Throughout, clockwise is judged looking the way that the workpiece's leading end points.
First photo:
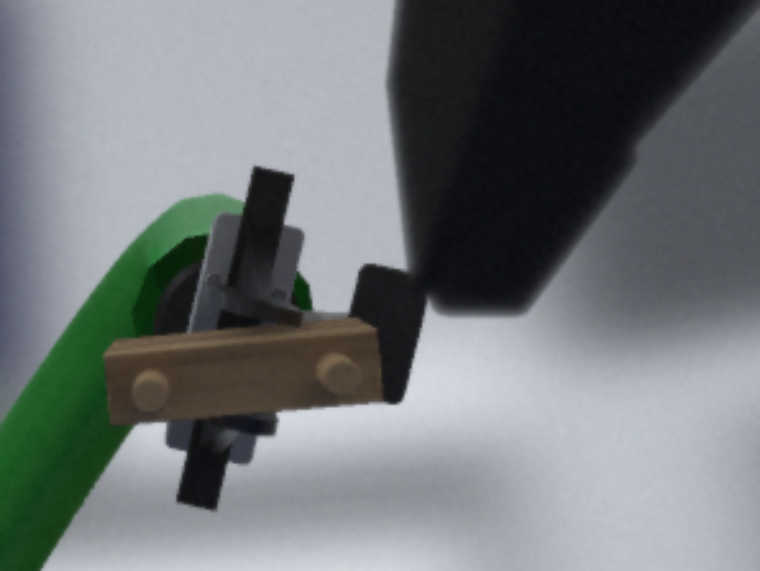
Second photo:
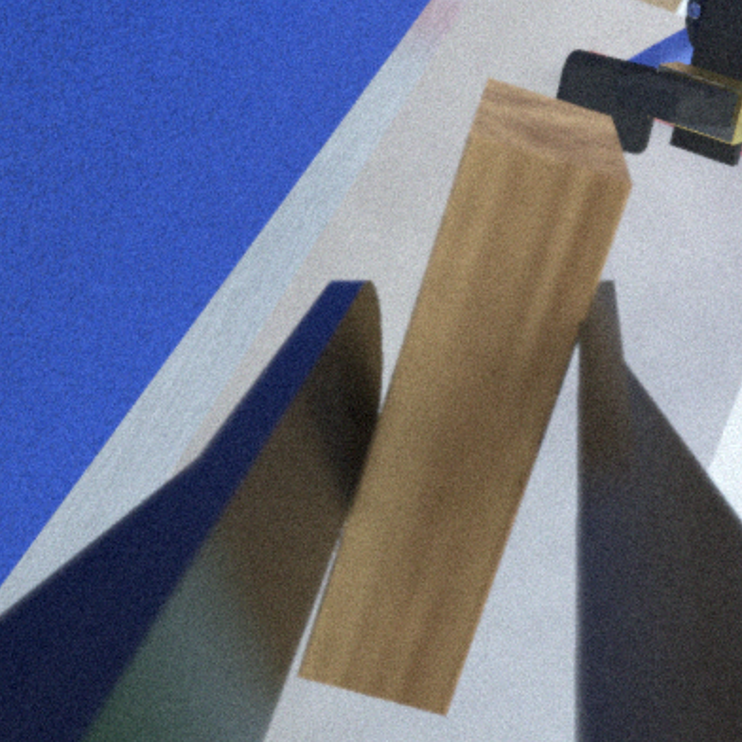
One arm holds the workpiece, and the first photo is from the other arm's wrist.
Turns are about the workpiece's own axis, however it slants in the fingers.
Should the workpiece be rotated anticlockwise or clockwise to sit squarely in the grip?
anticlockwise
